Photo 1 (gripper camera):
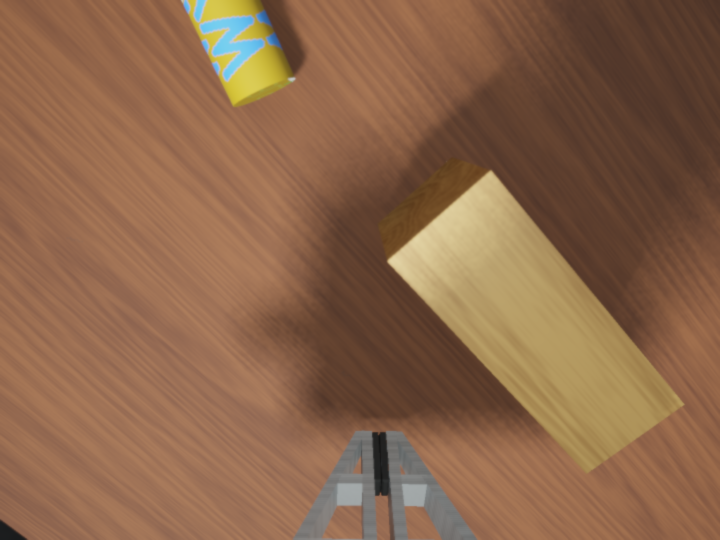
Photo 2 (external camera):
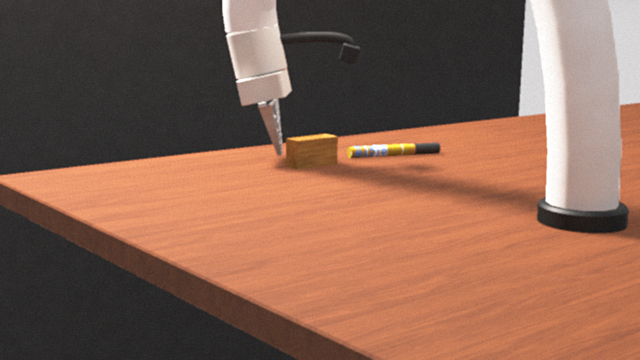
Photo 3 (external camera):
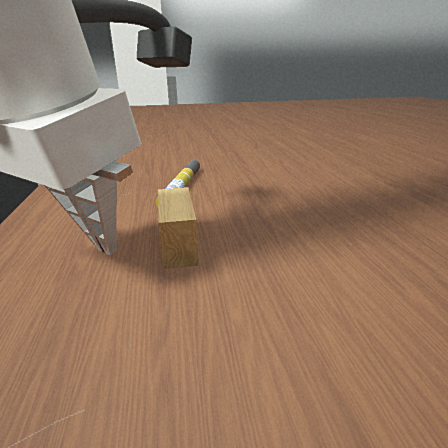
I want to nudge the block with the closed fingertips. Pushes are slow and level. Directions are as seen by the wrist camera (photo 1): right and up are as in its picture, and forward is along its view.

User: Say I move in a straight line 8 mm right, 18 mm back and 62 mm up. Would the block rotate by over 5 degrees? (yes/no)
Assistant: yes

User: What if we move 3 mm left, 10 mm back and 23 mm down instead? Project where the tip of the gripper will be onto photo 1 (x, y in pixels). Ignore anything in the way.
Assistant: [367, 534]

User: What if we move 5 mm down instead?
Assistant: [378, 454]
